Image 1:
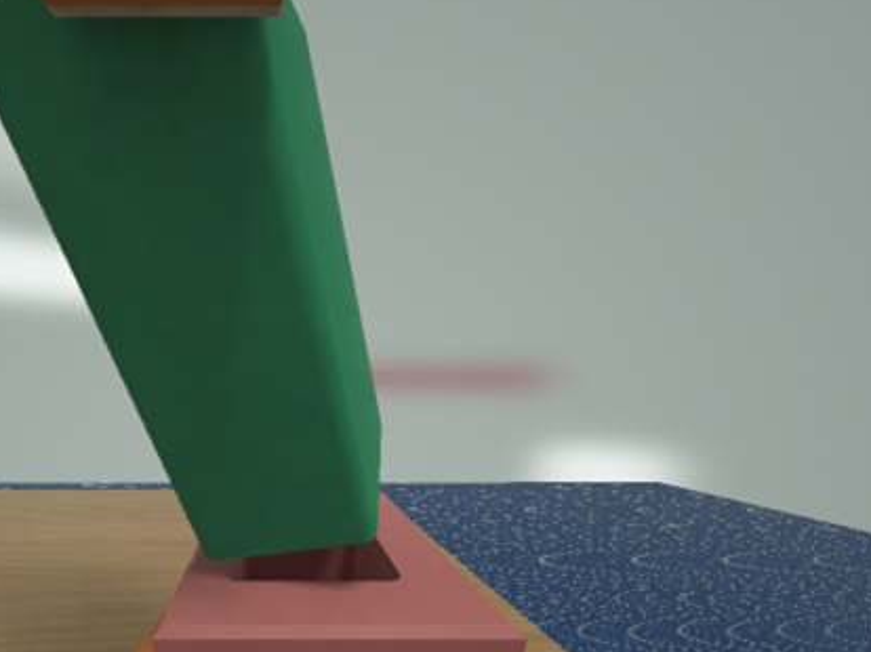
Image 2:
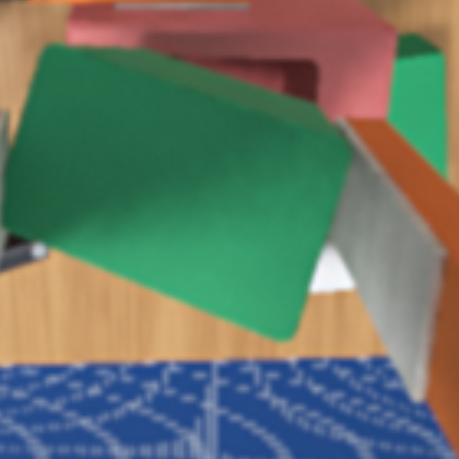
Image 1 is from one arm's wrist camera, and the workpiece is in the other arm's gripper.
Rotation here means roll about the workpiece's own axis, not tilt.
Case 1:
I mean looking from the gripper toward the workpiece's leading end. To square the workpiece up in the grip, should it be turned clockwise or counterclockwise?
counterclockwise
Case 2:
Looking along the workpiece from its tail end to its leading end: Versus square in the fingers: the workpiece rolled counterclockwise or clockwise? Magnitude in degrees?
clockwise, 17°
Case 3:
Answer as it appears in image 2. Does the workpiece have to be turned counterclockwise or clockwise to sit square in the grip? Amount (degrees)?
counterclockwise, 17°
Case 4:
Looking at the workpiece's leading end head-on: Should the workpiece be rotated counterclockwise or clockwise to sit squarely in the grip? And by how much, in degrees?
clockwise, 17°
